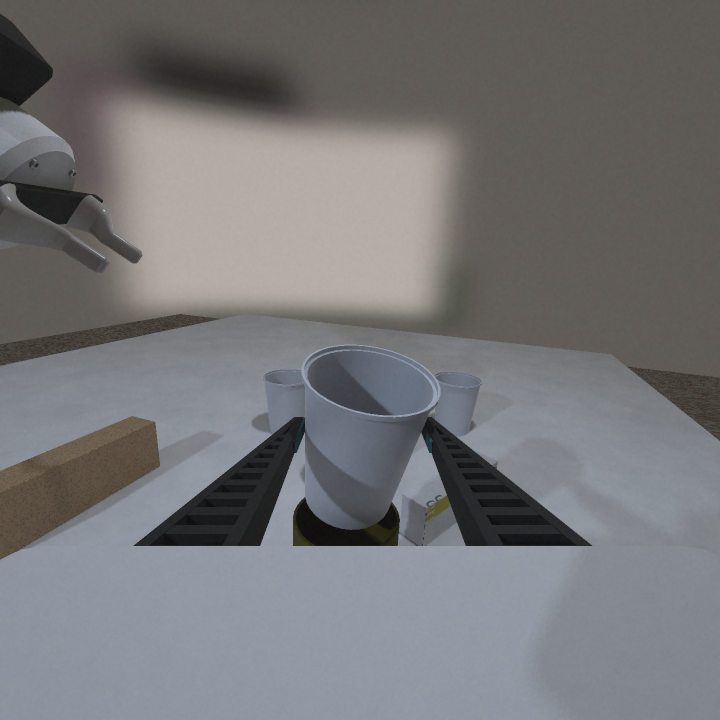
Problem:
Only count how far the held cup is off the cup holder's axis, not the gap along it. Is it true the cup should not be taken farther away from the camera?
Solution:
Yes

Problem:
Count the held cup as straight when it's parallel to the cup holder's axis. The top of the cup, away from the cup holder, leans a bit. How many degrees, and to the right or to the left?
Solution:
7° to the right

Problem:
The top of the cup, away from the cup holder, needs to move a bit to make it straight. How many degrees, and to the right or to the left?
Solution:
7° to the left

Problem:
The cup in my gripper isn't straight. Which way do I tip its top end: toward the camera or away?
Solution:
Away from the camera.

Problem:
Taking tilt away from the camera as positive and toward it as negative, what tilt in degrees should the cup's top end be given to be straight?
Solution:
+11°
